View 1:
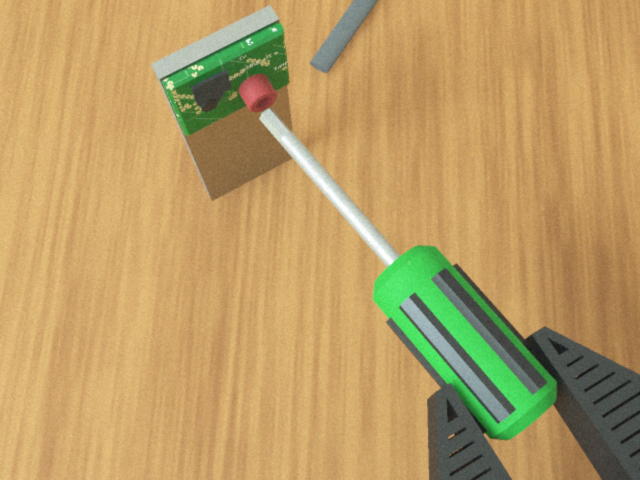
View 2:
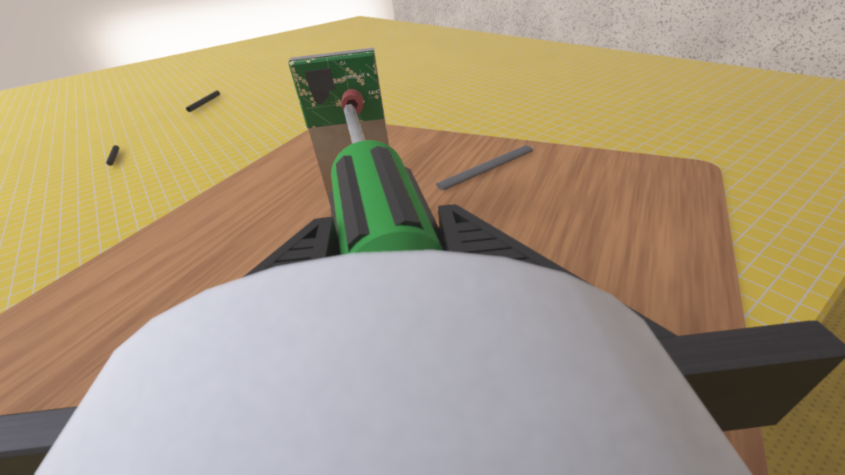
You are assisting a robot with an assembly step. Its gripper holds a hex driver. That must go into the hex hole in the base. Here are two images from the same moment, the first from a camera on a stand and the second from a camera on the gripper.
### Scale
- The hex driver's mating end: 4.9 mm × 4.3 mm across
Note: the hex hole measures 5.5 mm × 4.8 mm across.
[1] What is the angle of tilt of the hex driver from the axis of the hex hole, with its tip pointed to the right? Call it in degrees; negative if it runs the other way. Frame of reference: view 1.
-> -8.5

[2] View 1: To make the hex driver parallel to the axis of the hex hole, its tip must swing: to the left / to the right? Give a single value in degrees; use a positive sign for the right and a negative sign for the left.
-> 8.5

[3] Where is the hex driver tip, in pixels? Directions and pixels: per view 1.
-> x=265, y=113

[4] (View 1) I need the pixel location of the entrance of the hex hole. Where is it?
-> x=263, y=102

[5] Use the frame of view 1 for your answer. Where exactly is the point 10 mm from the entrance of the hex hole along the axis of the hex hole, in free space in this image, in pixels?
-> x=280, y=129

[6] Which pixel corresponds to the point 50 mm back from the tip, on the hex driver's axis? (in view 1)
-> x=375, y=240

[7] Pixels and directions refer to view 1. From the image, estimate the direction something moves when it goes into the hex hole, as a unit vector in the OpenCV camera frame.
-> [-0.50, -0.82, 0.28]

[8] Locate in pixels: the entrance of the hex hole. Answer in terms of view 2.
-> x=352, y=104

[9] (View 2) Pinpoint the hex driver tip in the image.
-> x=349, y=109

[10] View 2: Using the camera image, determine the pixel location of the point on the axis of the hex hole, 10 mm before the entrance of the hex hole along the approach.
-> x=350, y=113

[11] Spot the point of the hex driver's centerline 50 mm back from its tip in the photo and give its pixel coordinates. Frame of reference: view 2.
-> x=363, y=158

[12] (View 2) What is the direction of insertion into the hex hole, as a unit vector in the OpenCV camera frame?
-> [-0.09, -0.61, 0.79]

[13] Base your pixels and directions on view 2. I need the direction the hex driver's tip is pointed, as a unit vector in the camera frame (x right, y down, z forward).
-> [-0.24, -0.58, 0.77]

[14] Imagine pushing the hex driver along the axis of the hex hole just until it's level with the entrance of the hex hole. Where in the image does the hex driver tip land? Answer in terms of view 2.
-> x=349, y=106

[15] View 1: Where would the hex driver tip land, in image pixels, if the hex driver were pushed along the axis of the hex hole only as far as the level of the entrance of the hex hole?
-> x=260, y=105

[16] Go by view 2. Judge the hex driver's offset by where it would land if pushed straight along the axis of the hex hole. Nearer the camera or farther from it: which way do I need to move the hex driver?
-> Nearer the camera.

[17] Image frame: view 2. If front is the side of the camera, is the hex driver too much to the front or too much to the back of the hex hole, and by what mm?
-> Too much to the back, 1.1 mm.
